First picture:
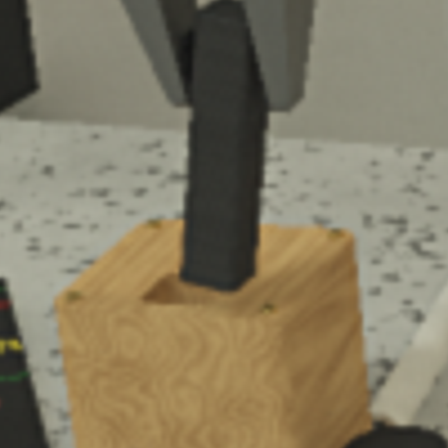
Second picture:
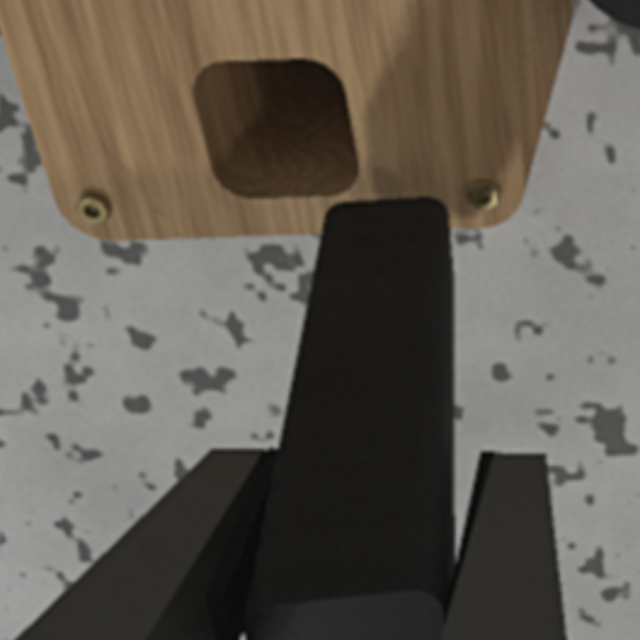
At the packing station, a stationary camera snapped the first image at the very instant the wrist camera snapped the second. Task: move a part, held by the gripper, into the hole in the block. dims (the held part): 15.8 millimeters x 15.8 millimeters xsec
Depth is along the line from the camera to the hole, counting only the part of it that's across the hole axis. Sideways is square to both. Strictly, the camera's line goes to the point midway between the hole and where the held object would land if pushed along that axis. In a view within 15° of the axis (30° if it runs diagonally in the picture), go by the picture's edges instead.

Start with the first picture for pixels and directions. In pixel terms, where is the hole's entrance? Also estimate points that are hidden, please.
[187, 288]
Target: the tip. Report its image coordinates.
[218, 276]
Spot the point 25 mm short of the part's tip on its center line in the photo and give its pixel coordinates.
[224, 185]
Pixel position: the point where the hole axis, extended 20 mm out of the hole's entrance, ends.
[178, 217]
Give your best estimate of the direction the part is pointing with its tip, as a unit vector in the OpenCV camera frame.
[-0.11, 0.91, 0.39]
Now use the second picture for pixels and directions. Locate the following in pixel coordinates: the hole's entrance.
[277, 130]
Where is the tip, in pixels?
[390, 251]
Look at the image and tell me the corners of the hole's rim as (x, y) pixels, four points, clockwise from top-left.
[184, 62], [339, 56], [365, 195], [219, 200]
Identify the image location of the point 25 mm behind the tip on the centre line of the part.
[381, 356]
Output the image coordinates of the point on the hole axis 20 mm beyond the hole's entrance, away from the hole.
[226, 199]
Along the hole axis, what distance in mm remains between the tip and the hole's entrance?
10 mm
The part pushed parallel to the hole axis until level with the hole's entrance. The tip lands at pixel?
[407, 215]
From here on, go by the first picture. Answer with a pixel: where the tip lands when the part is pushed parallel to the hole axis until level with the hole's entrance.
[222, 313]
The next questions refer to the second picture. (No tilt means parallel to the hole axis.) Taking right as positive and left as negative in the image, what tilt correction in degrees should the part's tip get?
8°
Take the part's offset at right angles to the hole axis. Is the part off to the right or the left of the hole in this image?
The right
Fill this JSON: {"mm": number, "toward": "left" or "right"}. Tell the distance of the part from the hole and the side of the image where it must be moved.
{"mm": 20, "toward": "left"}
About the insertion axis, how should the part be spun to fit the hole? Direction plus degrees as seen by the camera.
CCW 3°
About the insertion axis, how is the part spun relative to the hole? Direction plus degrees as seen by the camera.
CW 3°
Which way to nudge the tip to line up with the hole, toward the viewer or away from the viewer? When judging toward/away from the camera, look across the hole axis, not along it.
Toward
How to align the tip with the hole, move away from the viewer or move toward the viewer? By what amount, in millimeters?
2 mm toward
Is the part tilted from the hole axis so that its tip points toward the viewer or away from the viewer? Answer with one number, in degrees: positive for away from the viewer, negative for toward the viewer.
6
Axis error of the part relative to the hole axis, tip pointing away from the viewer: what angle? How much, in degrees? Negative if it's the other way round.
6
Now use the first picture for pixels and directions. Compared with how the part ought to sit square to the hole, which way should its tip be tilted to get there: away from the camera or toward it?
Toward it
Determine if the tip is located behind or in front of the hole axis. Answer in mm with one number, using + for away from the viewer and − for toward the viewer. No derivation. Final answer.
-19
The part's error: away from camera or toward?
Toward the camera.
